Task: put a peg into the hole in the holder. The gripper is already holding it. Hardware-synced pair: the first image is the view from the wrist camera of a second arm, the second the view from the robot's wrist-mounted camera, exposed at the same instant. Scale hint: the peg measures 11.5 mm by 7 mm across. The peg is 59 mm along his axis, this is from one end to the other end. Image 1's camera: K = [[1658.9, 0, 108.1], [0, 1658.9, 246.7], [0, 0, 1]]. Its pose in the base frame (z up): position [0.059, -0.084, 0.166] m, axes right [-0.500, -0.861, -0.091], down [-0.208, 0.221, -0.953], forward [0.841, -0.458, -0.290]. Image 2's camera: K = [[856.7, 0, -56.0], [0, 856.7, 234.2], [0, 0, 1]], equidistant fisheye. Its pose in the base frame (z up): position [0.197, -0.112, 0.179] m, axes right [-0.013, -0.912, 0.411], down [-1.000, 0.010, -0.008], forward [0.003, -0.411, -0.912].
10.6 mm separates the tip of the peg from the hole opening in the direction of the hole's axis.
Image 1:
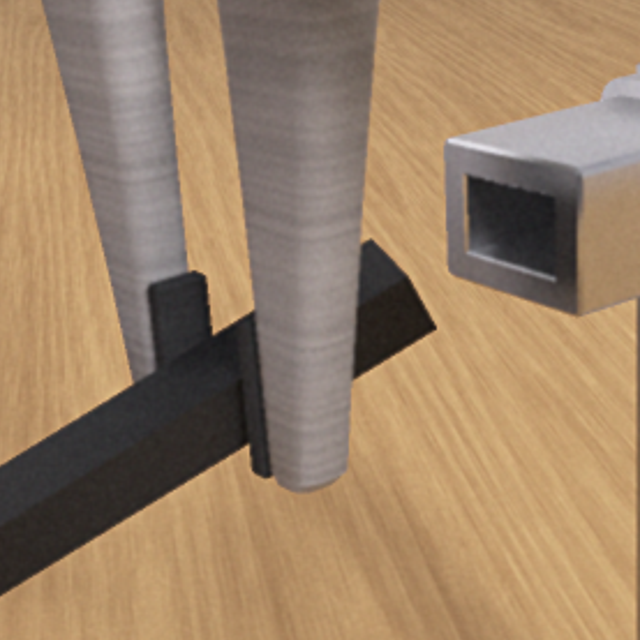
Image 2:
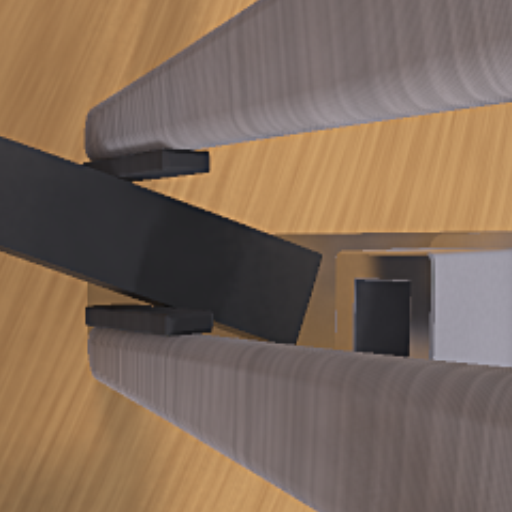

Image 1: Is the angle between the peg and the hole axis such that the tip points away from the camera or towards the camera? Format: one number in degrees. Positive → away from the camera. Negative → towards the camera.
-30.3
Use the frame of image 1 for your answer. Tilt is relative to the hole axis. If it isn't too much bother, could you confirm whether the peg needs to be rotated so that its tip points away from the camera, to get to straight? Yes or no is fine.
Yes
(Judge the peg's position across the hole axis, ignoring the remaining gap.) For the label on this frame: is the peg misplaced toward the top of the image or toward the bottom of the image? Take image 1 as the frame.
Bottom
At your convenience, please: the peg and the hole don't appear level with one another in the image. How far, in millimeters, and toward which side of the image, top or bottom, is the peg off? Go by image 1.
Toward the bottom, 2.6 mm
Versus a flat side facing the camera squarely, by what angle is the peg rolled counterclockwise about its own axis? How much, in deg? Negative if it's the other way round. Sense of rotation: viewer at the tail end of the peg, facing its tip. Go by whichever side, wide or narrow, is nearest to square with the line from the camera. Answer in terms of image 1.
-28.6
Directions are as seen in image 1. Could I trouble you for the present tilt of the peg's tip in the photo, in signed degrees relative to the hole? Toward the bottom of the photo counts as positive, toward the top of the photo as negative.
-15.3°
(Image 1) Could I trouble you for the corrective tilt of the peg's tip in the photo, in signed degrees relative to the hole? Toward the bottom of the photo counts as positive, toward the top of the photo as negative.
+15.3°
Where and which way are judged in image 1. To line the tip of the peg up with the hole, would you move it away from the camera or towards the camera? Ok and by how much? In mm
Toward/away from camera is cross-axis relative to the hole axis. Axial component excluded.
Towards, 5.8 mm
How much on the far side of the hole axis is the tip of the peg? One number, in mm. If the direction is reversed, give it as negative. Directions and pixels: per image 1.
5.8
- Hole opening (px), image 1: [508, 225]
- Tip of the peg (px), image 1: [404, 281]
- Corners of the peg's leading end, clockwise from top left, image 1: [371, 237], [408, 275], [438, 328], [400, 287]
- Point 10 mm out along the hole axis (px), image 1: [434, 246]
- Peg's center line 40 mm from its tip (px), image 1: [79, 481]
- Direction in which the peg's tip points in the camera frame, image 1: [0.85, -0.53, -0.03]
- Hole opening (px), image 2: [380, 334]
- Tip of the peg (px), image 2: [298, 302]
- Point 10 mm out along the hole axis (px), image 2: [330, 341]
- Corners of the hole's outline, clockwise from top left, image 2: [355, 279], [409, 281], [406, 390], [352, 382]
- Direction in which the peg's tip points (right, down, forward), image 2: [0.94, 0.33, -0.05]
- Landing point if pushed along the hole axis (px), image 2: [352, 297]
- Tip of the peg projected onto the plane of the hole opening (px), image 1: [481, 259]
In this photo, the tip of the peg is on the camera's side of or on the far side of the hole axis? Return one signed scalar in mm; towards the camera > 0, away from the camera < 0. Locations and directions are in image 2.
-3.9
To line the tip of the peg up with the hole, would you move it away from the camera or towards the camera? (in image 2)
Towards
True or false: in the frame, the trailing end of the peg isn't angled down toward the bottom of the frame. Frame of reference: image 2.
True
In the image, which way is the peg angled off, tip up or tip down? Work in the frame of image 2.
Tip down
